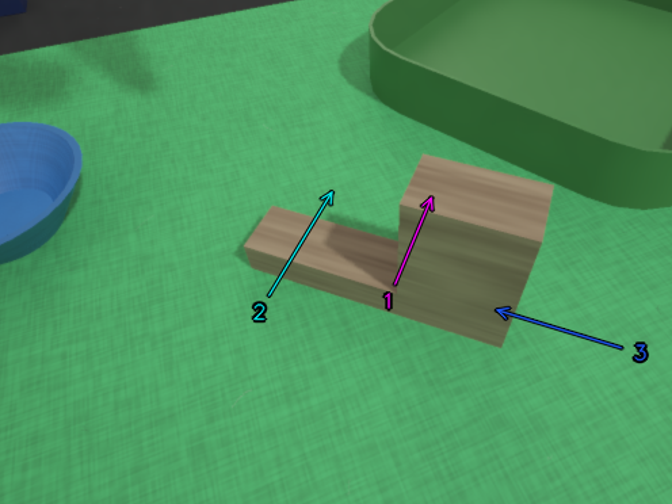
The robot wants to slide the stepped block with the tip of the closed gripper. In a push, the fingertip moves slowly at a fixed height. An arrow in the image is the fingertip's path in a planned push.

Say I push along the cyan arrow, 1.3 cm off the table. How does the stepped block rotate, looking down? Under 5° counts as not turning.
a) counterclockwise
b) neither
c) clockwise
c
